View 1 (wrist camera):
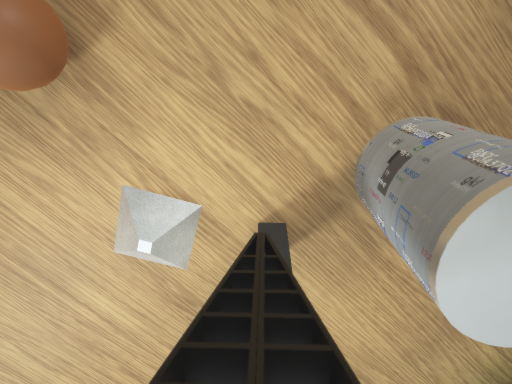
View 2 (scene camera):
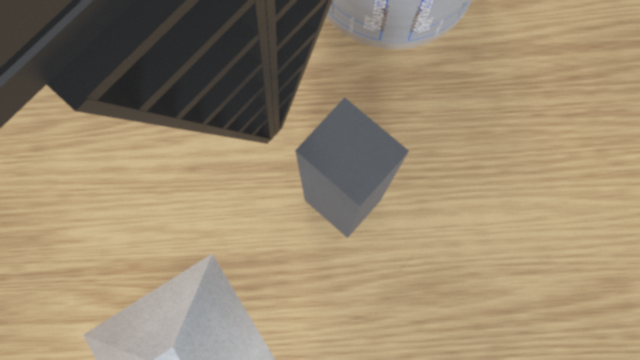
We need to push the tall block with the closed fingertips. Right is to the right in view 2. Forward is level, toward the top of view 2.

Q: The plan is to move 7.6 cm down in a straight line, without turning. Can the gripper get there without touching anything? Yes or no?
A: No
